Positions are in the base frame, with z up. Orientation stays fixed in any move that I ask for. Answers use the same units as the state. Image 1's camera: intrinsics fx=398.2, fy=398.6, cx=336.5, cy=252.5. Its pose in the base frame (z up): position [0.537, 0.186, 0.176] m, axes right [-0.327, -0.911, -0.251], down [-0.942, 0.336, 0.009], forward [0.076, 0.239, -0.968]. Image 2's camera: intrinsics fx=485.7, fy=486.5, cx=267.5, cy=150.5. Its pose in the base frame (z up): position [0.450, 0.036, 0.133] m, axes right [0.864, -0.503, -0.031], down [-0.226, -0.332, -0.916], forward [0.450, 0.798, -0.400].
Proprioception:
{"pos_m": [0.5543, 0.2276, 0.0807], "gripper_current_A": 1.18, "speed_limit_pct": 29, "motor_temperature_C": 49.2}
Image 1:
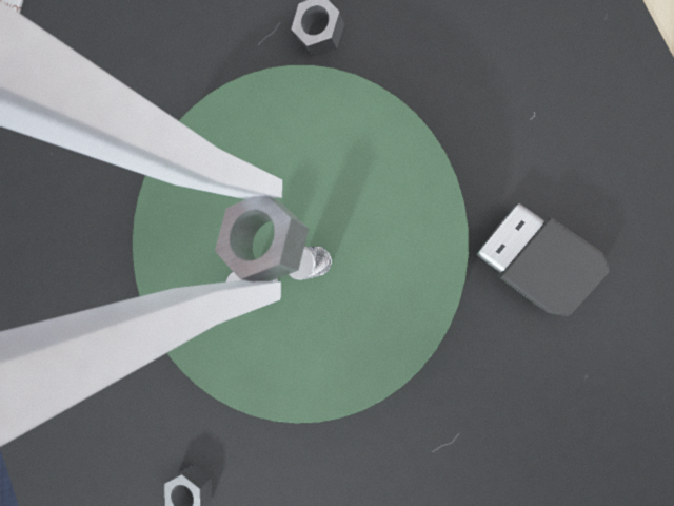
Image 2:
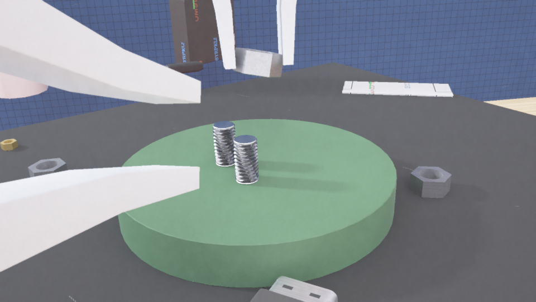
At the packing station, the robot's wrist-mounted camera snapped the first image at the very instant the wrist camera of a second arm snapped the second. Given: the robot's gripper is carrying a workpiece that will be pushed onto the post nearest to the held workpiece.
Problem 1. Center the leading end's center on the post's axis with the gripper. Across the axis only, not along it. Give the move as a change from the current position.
[-0.0043, 0.0067, 0.0000]
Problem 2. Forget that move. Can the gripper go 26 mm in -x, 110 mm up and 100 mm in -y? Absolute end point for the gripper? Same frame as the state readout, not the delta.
[0.5283, 0.1276, 0.1907]
